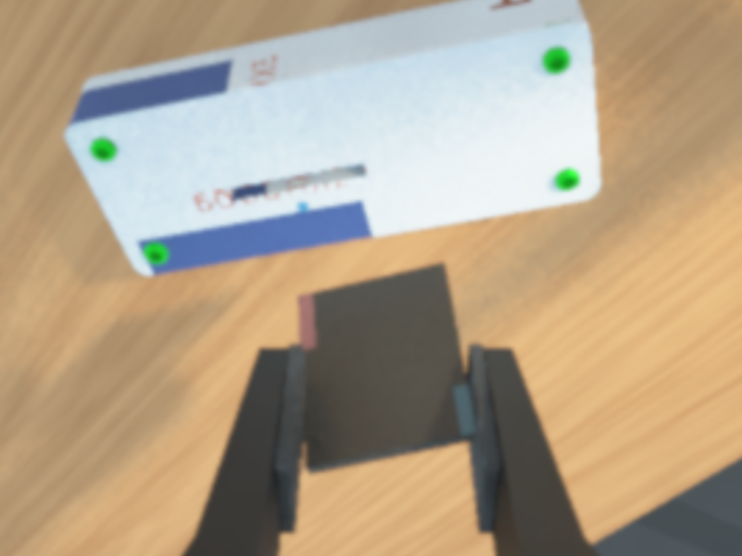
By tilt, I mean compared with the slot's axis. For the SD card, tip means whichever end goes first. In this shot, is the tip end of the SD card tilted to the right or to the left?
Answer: It's tilted to the left.
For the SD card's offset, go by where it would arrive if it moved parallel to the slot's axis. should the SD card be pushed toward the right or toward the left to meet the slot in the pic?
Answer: toward the left
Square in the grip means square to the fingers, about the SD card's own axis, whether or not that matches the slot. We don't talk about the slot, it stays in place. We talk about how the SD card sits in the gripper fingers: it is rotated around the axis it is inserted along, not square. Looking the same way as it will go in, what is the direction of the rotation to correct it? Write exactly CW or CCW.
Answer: CW
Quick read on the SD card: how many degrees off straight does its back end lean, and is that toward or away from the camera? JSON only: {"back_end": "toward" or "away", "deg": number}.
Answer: {"back_end": "away", "deg": 4}
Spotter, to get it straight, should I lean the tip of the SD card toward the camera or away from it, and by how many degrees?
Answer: Away from the camera, 4°
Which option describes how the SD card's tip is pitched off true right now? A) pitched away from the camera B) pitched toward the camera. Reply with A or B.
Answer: B
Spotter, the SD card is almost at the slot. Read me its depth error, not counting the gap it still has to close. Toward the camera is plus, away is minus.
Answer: -2.0 mm
